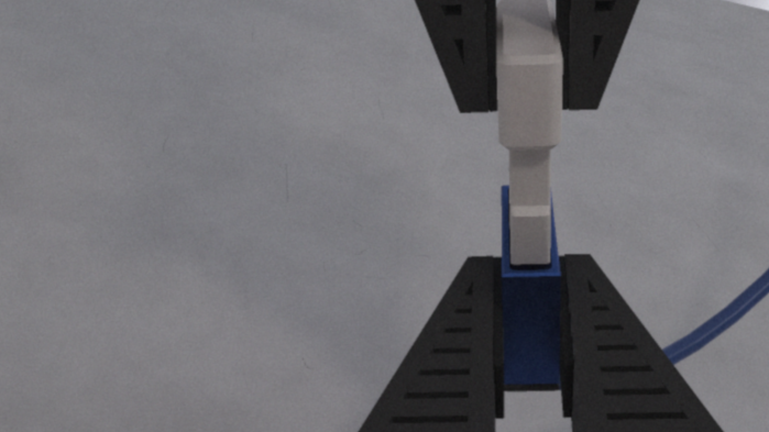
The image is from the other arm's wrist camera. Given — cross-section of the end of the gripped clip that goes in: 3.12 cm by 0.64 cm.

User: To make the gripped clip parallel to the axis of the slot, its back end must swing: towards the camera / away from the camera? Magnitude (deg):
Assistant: 0°
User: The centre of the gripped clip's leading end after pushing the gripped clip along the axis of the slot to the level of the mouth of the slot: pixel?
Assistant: x=528, y=225
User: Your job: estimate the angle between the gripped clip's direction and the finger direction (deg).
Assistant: 0°
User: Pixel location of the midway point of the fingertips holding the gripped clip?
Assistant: x=527, y=97
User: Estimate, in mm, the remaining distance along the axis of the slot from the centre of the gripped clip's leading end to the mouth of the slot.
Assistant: 0 mm
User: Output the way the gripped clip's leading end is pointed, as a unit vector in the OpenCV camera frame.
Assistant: [0.03, 0.85, 0.53]
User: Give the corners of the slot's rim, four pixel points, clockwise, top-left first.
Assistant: x=507, y=187, x=544, y=186, x=552, y=269, x=509, y=270
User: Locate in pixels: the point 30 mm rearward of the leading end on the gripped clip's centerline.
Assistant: x=527, y=55
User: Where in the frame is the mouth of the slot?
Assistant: x=528, y=225
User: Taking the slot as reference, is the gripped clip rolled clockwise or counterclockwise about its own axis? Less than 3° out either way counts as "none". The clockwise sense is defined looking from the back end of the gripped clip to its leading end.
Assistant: none
